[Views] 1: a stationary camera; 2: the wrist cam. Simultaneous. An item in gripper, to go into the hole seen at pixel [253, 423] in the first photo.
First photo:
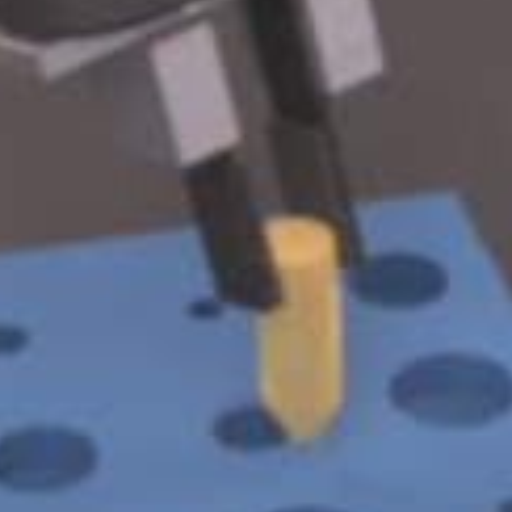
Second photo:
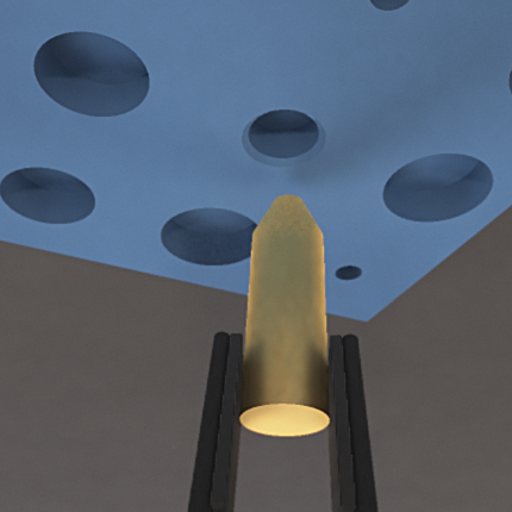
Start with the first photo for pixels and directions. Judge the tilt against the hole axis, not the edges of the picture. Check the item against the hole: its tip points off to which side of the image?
Right

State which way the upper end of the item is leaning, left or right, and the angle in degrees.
Left, 2.0 degrees

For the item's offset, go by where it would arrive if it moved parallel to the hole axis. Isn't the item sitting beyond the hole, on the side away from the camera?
No

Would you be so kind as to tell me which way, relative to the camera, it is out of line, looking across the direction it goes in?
Toward the camera

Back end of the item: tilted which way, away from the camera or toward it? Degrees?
Toward the camera, 1.7°

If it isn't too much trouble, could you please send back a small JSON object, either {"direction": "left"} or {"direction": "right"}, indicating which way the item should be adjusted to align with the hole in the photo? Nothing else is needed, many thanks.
{"direction": "left"}
